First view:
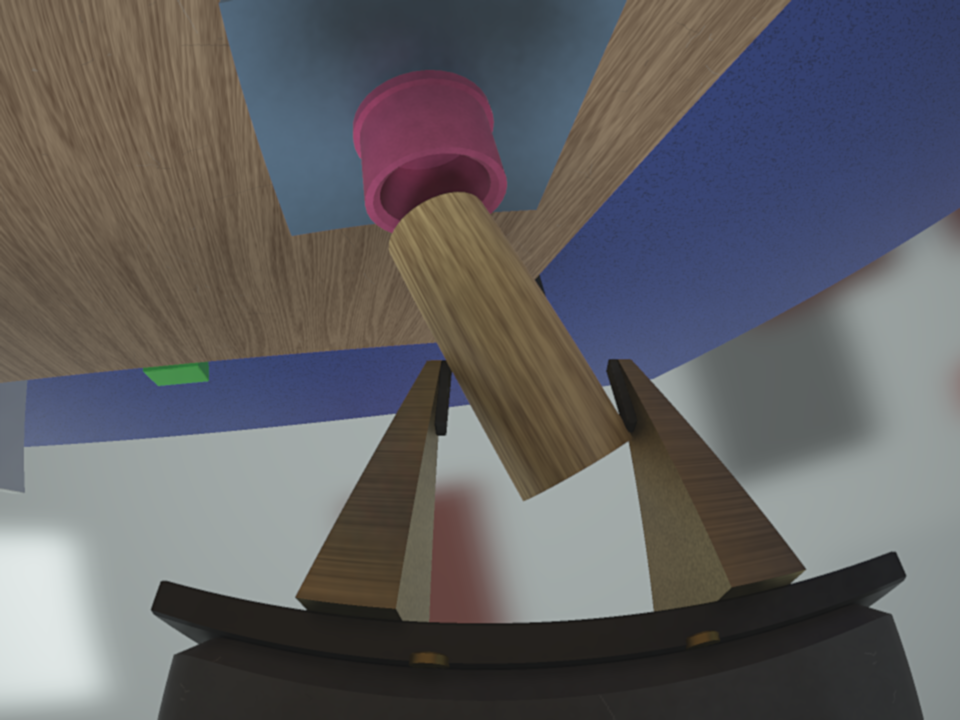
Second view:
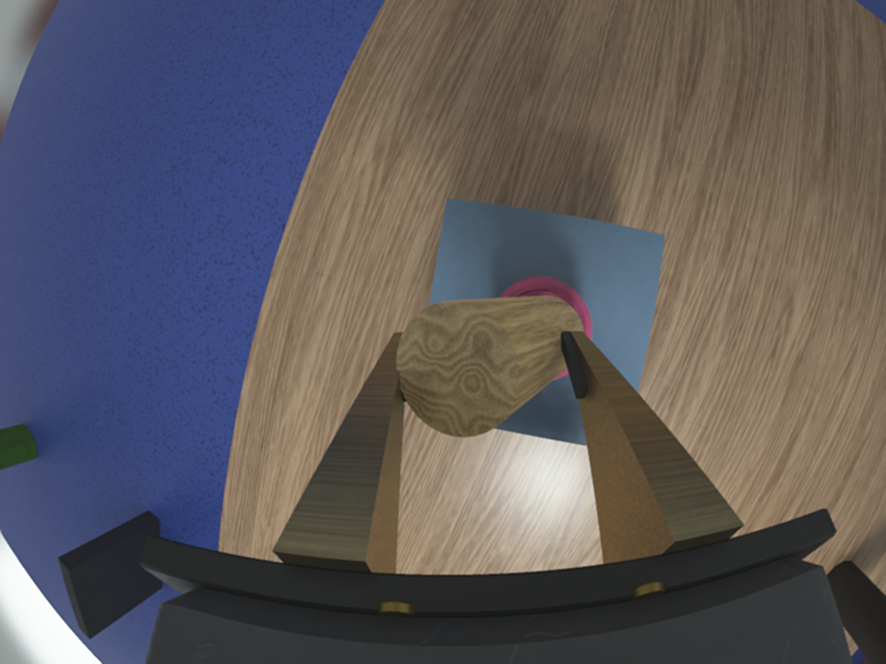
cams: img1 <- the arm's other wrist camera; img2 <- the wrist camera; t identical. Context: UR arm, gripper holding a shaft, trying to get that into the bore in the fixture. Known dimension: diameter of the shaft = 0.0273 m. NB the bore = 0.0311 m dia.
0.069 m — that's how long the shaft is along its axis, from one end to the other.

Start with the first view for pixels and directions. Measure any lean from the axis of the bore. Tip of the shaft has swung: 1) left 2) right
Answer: 1
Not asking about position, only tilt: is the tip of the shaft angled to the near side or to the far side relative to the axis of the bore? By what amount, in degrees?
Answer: 1 deg to the far side
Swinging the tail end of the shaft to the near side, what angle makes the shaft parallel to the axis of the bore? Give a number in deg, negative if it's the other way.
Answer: -1
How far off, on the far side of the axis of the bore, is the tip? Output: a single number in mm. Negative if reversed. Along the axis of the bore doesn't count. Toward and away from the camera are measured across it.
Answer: -1
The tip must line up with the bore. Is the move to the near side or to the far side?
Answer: Far side
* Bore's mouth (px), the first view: [436, 197]
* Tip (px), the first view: [437, 231]
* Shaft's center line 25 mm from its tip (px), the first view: [482, 306]
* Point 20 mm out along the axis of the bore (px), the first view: [449, 258]
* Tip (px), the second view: [545, 335]
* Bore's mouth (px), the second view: [540, 330]
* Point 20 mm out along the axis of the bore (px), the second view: [541, 334]
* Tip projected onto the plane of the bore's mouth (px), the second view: [544, 332]
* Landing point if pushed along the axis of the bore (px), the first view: [430, 196]
